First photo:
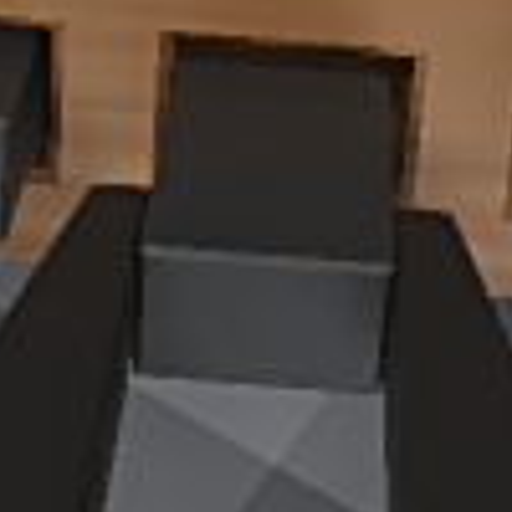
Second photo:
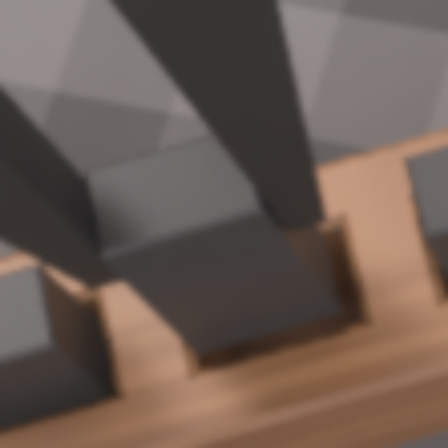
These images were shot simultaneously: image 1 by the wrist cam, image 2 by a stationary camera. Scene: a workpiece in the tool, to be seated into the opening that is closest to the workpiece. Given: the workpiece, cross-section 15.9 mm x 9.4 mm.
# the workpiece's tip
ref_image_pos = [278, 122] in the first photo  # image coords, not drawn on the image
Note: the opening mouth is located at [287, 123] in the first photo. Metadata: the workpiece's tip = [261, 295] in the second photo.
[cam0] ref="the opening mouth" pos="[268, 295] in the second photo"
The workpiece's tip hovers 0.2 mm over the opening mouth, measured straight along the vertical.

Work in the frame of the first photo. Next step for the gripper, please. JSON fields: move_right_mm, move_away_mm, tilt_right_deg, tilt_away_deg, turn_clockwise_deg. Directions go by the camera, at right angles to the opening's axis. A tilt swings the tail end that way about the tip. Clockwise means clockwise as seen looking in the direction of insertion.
{"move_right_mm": 0.7, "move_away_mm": 0.1, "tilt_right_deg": 0, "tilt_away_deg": 0, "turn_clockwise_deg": 0}
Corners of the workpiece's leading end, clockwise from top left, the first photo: [182, 62], [383, 78], [372, 180], [175, 164]
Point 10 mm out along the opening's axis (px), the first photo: [283, 182]
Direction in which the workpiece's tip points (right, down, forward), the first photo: [0.00, -0.35, 0.94]
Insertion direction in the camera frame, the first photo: [0.00, -0.35, 0.94]
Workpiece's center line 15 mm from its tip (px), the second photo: [218, 245]
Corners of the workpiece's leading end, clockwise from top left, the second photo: [185, 280], [321, 240], [338, 311], [200, 351]
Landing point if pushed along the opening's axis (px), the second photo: [261, 296]
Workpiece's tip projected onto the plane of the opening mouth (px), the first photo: [278, 121]
